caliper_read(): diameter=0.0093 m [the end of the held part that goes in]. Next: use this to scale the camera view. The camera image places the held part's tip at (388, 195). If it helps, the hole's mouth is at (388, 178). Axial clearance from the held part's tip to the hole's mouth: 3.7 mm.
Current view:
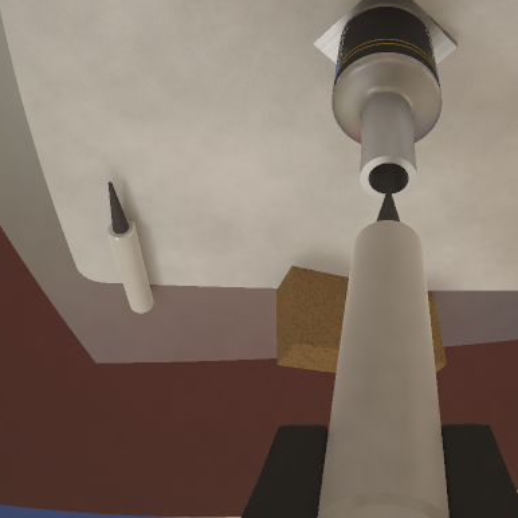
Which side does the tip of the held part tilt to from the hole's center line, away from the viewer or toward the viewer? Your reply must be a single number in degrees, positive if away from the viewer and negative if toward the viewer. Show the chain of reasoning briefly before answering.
Tip at (388, 195)
50 mm back along its center line: (387, 284)
If it were straight, that would be at (391, 343)
The difference has a component of 47.8 px toward the viewer
At about 2.87 px/mm, that's 47.8 / 2.87 = 16.7 mm
Its rear end leans asin(16.7 / 50) = 20° that way, so its tip points away from the viewer
=> 20

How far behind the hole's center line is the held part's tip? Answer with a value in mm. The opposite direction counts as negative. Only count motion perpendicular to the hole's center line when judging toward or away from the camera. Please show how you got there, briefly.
Tip at (388, 195), hole at (388, 178)
Gap along the axis ≈ 3.7 mm
Pushed straight in, it lands at (388, 187)
Its miss has a component of 8.5 px away from the viewer
Scale that way ≈ 2.71 px/mm
Offset = 8.5 / 2.71 = 3.1 mm
=> 3.1

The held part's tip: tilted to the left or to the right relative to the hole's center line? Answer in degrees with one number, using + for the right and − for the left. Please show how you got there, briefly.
Tip at (388, 195)
50 mm back along its center line: (387, 284)
If it were straight, that would be at (391, 343)
The difference has a component of 2.6 px to the left
At about 4.73 px/mm, that's 2.6 / 4.73 = 0.5 mm
Its rear end leans asin(0.5 / 50) = 1° that way, so its tip points to the right
=> 1
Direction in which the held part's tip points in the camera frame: [0.02, -0.42, 0.91]
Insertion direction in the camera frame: [0.00, -0.70, 0.71]
